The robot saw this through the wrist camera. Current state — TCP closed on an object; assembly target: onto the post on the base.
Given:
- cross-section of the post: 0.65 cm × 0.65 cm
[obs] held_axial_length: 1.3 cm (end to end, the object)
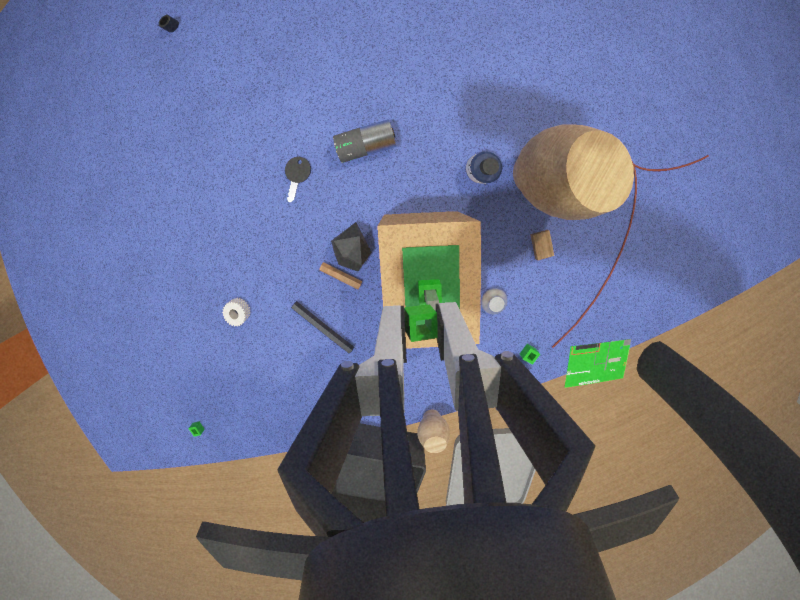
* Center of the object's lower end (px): [417, 318]
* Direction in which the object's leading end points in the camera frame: [-0.20, -0.31, 0.93]
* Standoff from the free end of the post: 19.0 mm
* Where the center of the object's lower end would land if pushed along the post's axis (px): [415, 306]
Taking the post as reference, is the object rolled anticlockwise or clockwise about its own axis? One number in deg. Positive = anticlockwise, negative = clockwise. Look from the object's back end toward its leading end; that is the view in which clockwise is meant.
0
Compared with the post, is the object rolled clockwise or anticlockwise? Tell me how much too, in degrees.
0 degrees
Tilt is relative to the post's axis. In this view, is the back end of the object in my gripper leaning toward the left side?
No
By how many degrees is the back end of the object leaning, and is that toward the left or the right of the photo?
11°, toward the right.
